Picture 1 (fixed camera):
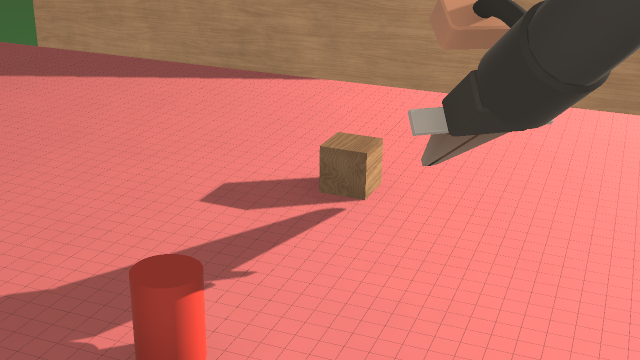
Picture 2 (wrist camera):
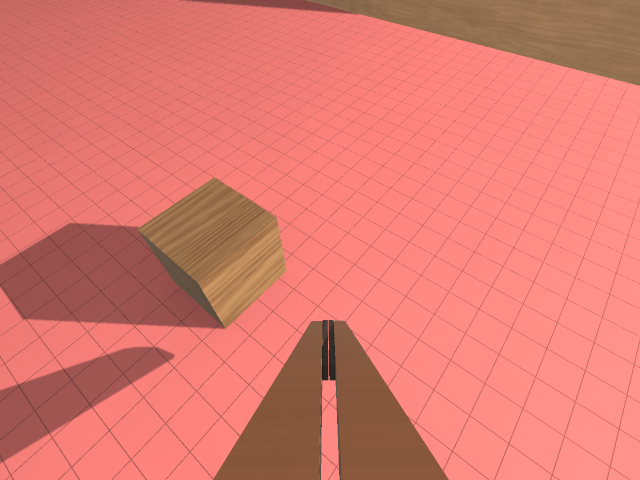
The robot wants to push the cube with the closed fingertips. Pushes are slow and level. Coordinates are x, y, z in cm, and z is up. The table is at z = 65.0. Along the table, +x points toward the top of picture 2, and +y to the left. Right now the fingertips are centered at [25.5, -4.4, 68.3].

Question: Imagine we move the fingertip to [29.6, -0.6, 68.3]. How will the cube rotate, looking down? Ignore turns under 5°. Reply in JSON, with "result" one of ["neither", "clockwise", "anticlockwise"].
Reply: {"result": "anticlockwise"}

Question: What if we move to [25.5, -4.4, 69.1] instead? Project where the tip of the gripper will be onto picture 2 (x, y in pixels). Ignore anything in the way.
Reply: [328, 316]

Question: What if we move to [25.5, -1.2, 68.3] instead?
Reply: [238, 327]

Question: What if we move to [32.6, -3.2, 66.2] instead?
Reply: [304, 216]

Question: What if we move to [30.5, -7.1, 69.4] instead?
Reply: [391, 201]
